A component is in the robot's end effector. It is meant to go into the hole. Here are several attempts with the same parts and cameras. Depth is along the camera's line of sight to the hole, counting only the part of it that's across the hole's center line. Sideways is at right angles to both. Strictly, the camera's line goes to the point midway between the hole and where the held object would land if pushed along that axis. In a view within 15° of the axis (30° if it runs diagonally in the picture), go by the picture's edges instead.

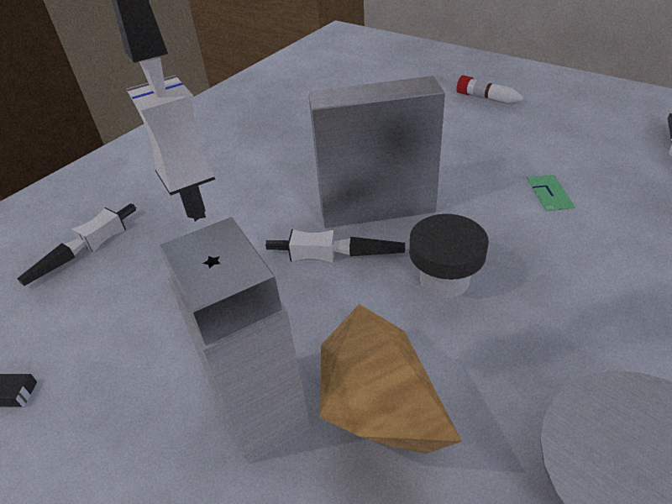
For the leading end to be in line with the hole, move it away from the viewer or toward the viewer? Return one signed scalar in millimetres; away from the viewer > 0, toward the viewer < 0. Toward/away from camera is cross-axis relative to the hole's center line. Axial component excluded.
0.0
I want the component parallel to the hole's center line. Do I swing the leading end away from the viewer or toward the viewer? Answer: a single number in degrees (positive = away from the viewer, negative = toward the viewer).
0.0
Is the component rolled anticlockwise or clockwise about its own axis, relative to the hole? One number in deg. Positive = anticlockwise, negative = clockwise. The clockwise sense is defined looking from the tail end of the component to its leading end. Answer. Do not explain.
0.0
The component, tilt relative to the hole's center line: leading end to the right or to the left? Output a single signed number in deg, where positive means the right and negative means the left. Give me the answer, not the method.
0.0
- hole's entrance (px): (212, 261)

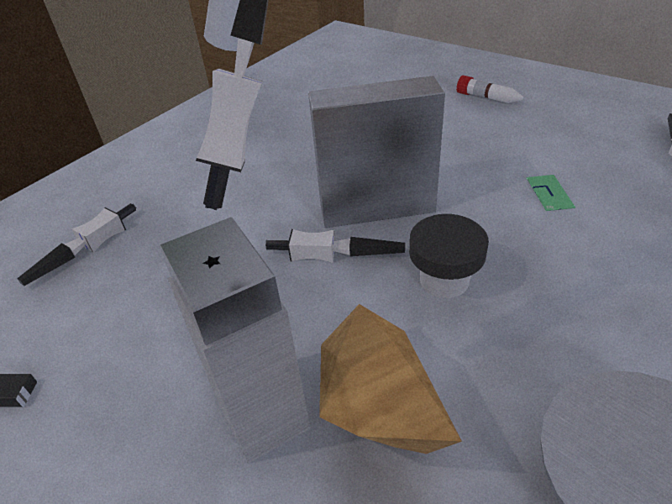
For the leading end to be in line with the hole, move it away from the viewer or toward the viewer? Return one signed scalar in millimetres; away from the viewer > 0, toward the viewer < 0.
-3.3
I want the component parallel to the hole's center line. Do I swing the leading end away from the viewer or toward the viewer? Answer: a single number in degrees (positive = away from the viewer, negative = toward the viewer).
14.4
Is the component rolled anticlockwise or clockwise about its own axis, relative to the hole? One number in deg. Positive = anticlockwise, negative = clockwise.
-28.2
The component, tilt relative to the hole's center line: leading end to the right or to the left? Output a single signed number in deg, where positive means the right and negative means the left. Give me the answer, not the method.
-25.9
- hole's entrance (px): (212, 261)

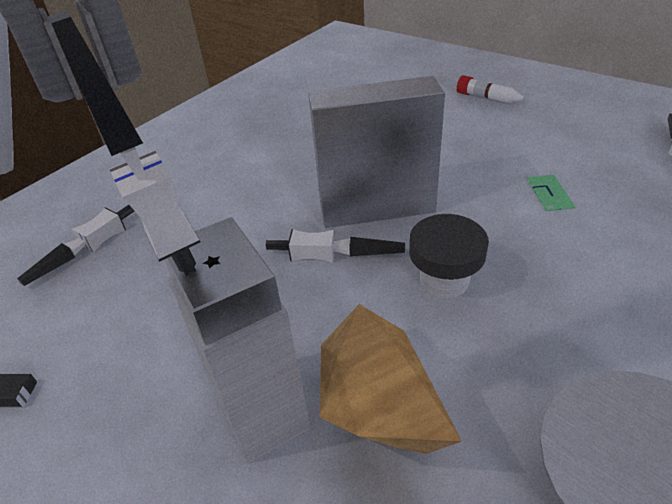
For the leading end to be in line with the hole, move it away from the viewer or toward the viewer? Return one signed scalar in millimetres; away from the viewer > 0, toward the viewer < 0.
1.1
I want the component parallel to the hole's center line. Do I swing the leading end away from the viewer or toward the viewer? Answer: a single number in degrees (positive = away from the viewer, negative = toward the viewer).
-3.3
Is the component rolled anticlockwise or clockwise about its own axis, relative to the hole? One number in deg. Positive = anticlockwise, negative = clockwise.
-0.9
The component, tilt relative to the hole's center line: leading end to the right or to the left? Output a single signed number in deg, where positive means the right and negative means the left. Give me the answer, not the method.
5.0
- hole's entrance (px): (212, 261)

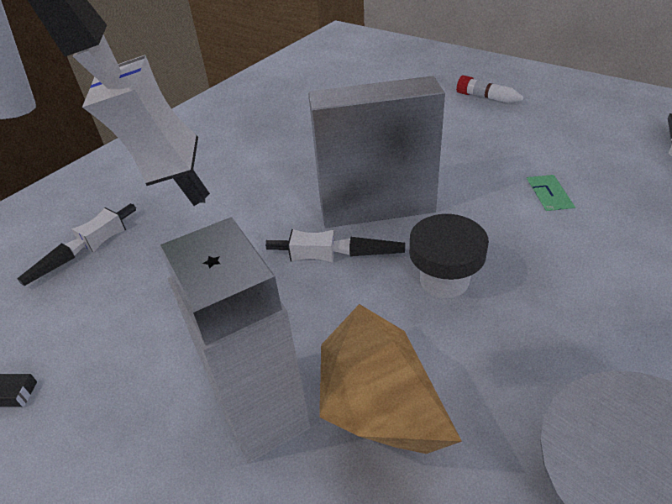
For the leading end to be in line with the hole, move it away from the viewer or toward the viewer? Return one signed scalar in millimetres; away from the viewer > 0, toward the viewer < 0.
6.1
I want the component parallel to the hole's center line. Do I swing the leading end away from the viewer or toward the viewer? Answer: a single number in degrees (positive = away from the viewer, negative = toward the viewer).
-3.0
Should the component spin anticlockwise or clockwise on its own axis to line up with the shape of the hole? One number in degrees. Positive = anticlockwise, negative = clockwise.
27.9
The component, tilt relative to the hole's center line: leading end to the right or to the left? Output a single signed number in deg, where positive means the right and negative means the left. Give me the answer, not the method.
15.4
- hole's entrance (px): (212, 261)
